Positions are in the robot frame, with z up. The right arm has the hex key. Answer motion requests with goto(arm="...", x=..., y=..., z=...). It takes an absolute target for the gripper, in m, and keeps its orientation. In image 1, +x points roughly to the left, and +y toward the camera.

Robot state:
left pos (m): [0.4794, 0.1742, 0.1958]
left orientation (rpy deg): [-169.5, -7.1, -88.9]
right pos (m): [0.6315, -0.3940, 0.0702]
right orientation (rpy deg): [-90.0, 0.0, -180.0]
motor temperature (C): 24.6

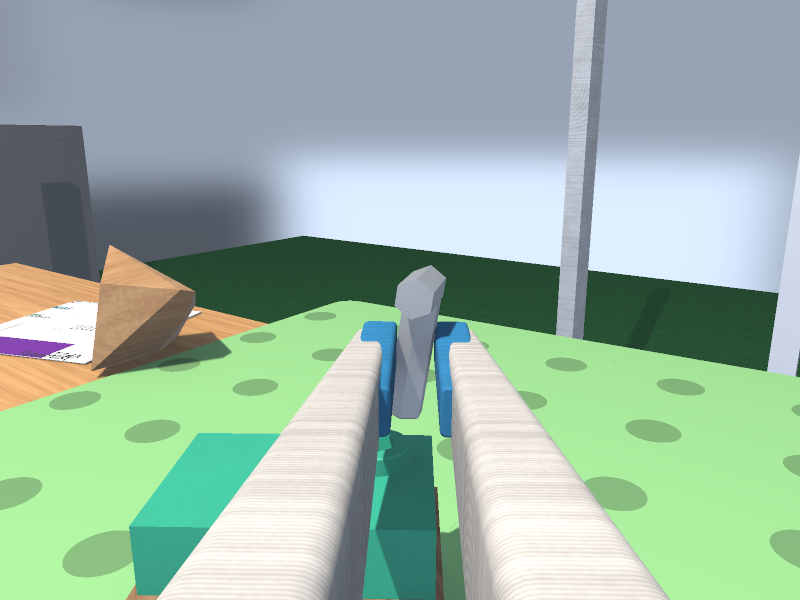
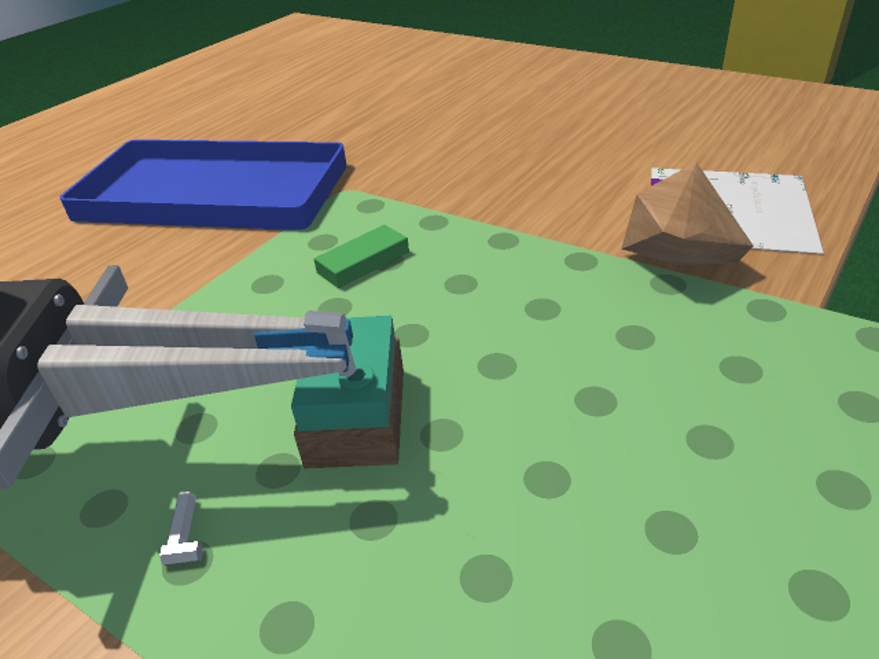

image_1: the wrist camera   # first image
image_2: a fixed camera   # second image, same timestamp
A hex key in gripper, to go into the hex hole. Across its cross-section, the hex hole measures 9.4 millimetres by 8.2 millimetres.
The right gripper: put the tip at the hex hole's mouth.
goto(arm="right", x=0.6379, y=-0.3960, z=0.0614)
